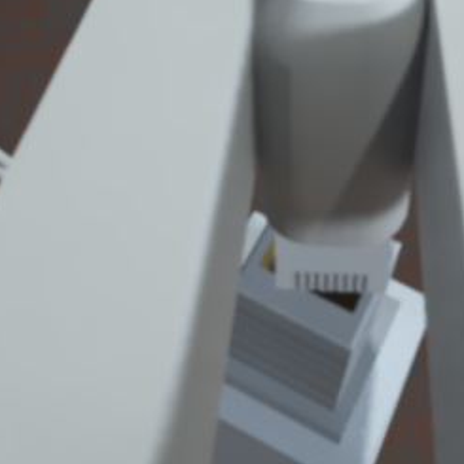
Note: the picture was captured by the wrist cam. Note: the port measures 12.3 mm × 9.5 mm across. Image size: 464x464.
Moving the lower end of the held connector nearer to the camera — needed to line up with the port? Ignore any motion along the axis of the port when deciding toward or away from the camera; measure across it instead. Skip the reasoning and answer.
No

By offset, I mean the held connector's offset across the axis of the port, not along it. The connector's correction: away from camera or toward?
Away from the camera.

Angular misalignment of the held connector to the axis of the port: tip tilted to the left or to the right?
Right

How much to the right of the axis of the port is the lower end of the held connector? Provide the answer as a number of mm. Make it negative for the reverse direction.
1

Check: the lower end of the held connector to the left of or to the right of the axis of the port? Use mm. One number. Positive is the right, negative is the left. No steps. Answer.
1

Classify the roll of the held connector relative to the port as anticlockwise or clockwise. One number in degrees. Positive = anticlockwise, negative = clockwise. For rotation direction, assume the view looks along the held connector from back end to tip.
23

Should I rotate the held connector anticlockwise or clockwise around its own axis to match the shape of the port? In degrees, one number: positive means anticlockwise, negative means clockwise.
-23

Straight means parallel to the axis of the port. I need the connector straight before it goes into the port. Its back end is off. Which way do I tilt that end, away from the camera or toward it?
Away from the camera.

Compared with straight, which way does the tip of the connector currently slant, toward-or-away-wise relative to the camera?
Away from the camera
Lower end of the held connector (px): [331, 262]
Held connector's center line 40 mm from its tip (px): [341, 26]
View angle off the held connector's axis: 28°
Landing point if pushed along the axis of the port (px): [320, 308]
